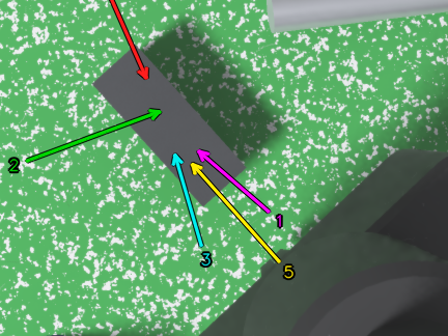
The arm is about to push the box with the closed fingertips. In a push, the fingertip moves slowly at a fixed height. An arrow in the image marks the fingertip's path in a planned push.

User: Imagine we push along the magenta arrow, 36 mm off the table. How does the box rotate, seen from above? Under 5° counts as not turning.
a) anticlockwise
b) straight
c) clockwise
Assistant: b
